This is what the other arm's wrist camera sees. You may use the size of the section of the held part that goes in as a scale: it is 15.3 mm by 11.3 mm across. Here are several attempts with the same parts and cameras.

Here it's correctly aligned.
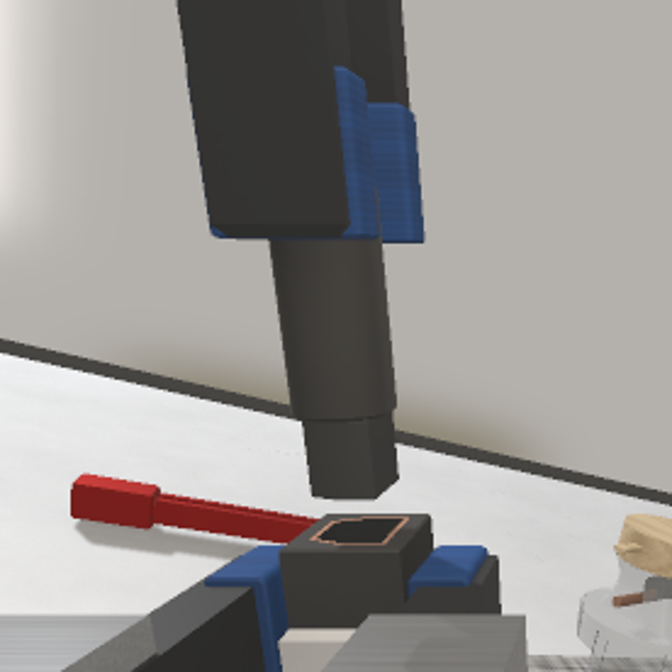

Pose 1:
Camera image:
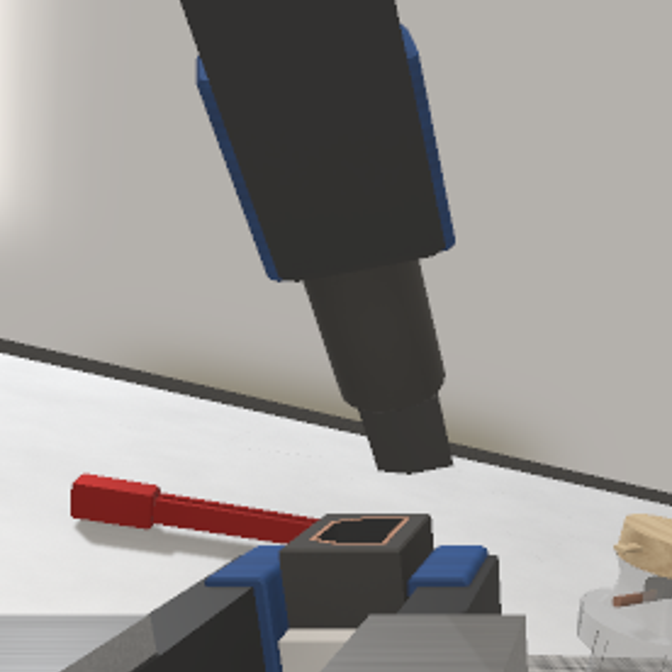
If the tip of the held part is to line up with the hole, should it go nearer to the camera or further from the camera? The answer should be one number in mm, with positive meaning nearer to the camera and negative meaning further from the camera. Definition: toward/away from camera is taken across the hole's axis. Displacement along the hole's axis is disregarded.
-13
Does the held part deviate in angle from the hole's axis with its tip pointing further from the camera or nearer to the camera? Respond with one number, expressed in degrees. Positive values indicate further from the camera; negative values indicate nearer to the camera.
+27
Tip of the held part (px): (411, 443)
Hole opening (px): (359, 530)
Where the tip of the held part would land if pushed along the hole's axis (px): (420, 546)

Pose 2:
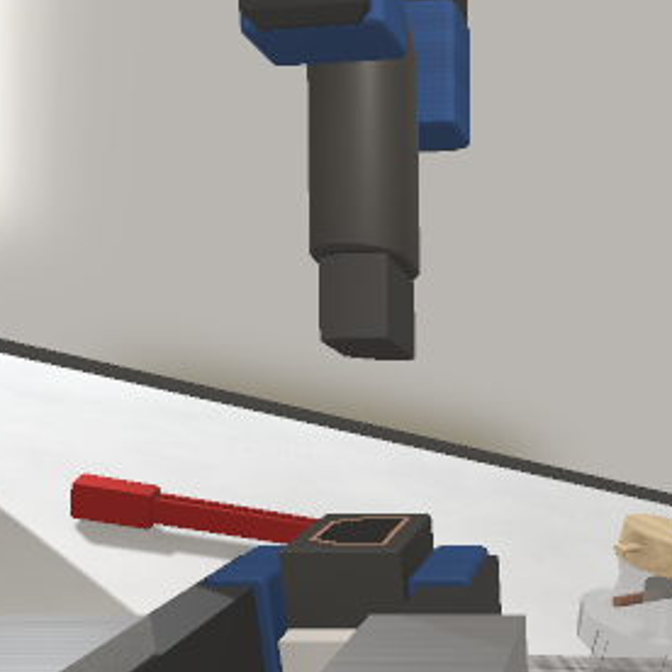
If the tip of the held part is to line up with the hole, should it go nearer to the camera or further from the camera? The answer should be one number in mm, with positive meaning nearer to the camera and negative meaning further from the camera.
-2
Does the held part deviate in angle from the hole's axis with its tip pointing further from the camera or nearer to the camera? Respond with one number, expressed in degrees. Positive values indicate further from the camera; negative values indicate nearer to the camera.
-16
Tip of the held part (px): (366, 349)
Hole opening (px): (359, 530)
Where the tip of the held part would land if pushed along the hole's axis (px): (385, 531)

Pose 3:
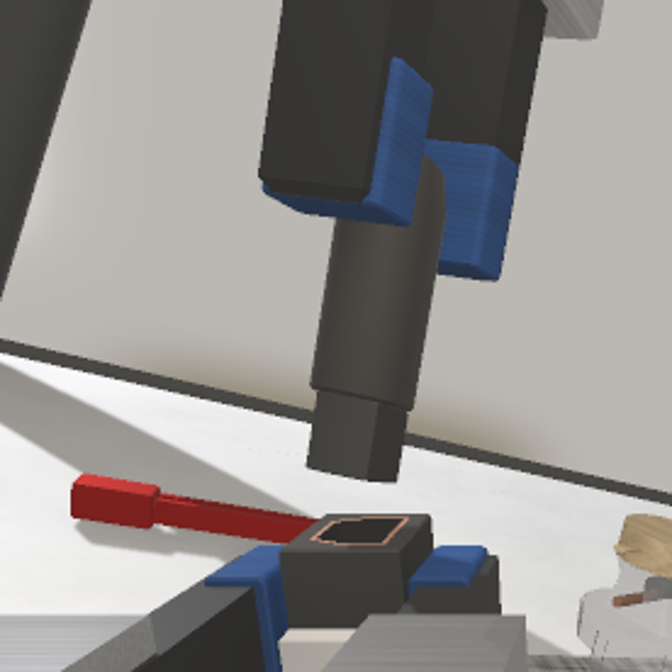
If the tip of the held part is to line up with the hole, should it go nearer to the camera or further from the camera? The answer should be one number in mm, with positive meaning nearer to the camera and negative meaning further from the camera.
+2
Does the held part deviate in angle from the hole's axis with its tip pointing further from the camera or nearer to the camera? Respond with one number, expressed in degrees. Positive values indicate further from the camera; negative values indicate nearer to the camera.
-9
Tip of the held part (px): (350, 476)
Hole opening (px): (359, 530)
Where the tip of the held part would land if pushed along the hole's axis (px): (356, 527)

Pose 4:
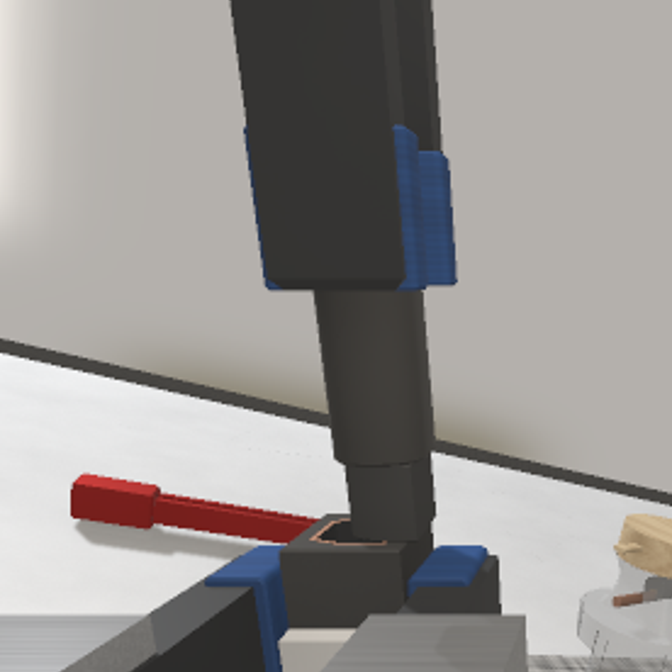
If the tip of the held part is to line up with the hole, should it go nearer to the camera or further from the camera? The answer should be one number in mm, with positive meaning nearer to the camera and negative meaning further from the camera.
-2
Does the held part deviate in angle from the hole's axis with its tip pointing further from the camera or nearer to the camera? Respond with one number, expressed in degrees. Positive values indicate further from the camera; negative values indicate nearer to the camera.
+1
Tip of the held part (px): (394, 529)
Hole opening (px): (359, 530)
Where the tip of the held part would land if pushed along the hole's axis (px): (395, 530)

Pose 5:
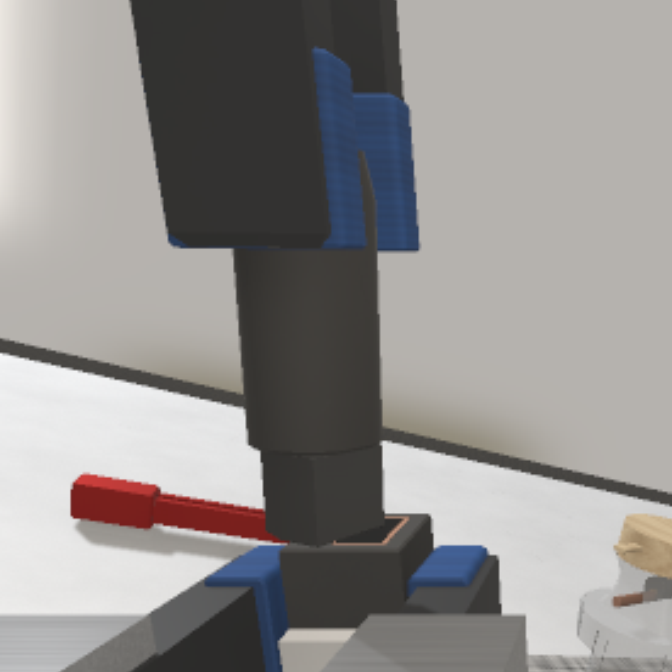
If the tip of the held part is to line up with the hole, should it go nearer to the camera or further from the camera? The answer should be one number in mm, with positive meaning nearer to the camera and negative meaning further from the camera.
-20
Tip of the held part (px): (321, 530)
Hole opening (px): (359, 530)
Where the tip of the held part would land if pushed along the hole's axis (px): (326, 566)

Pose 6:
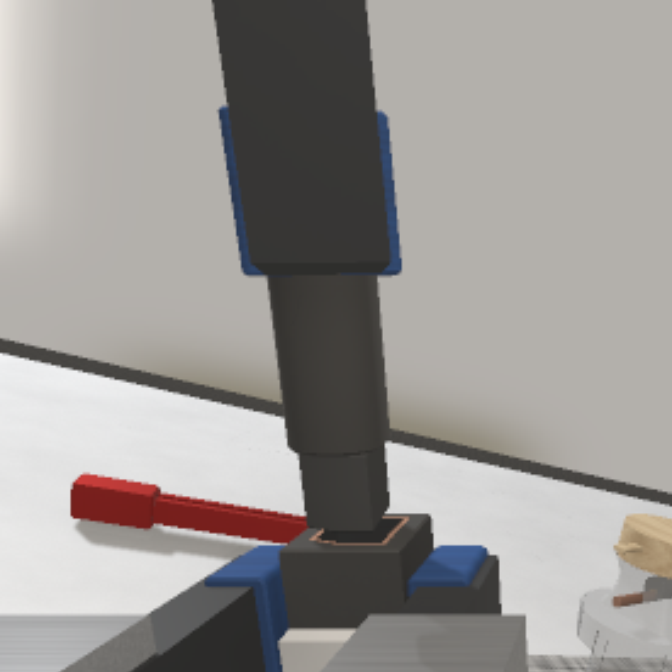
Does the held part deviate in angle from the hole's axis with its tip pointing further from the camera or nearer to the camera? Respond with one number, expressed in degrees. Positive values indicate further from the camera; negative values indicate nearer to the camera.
+2
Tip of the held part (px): (348, 518)
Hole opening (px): (359, 530)
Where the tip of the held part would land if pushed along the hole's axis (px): (350, 530)

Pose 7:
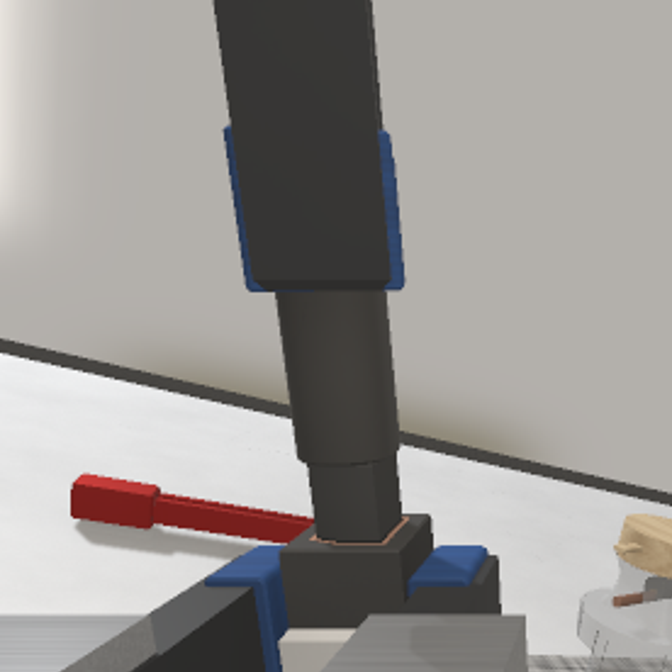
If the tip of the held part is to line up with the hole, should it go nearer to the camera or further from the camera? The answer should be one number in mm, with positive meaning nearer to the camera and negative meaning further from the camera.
0
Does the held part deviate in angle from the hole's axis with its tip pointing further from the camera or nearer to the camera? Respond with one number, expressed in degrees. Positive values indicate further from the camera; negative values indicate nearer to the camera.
0
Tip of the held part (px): (359, 529)
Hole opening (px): (359, 530)
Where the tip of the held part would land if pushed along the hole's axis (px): (359, 530)
